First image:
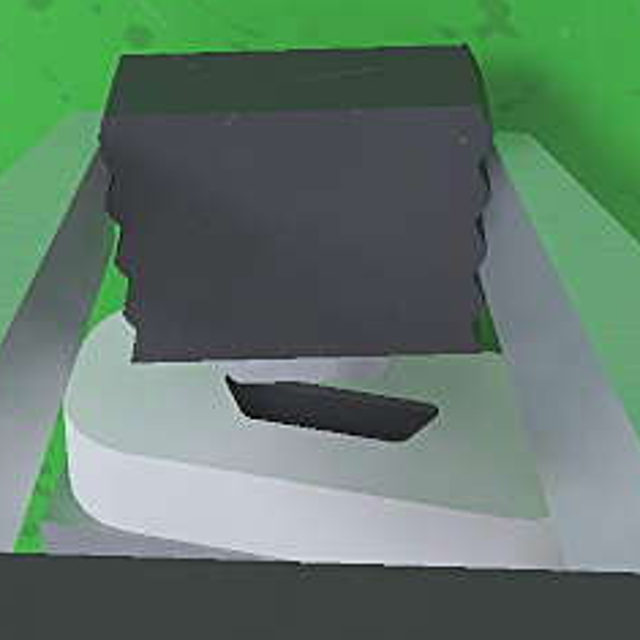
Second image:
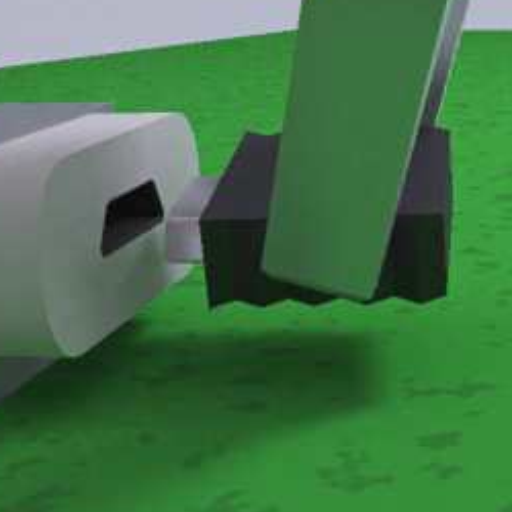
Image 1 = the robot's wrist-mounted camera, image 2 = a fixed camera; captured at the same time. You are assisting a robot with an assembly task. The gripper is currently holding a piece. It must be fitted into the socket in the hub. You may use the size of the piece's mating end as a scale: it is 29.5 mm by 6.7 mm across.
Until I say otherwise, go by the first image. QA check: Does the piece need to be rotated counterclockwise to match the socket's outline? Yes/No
No
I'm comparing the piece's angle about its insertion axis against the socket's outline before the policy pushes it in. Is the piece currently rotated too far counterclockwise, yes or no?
Yes.
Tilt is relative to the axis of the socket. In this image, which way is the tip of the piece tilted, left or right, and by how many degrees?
Right, 5.6 degrees
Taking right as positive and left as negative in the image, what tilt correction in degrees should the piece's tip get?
-5.6°
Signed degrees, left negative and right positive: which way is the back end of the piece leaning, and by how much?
-5.6°
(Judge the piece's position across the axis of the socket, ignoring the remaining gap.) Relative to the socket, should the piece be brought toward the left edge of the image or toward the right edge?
It should be brought toward the right edge.
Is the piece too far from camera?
Yes
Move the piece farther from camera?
No
